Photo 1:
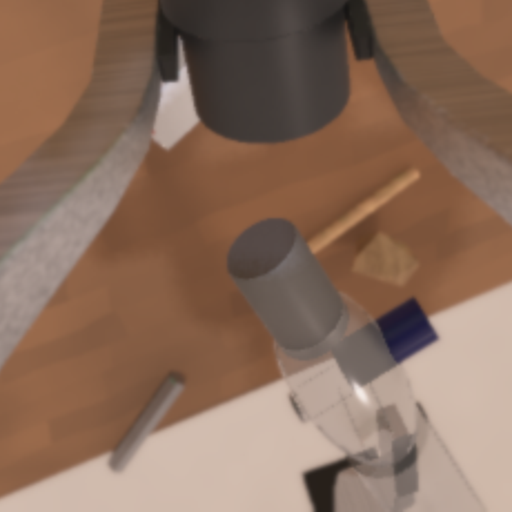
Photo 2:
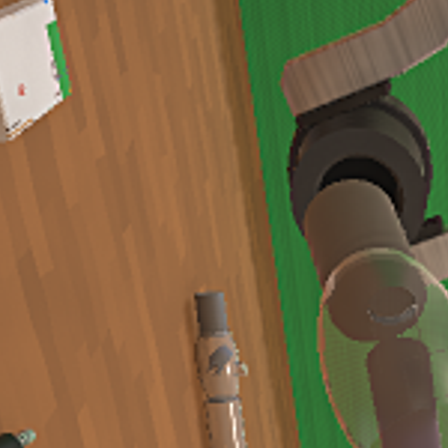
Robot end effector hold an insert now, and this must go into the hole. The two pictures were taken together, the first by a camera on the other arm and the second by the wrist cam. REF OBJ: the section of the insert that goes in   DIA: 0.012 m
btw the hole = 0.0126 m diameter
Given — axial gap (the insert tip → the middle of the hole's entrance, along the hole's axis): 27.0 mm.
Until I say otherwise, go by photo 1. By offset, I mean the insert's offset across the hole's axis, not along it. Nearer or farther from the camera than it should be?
nearer
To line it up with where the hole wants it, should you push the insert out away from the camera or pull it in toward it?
Push out
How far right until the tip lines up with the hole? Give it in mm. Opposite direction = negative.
4.8
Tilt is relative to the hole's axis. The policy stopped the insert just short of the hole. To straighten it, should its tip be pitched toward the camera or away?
Its tip should be pitched toward the camera.
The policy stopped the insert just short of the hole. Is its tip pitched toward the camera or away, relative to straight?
Its tip is pitched away from the camera.
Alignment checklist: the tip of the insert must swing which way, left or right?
right
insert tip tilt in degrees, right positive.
-20.2
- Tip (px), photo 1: (260, 247)
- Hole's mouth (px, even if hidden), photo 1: (271, 91)
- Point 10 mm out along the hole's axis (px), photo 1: (279, 150)
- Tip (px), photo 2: (348, 219)
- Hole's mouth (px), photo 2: (358, 199)
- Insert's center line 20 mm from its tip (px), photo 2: (382, 314)
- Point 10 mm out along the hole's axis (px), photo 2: (357, 219)
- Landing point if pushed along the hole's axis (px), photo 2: (352, 167)
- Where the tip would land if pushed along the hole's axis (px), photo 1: (235, 101)
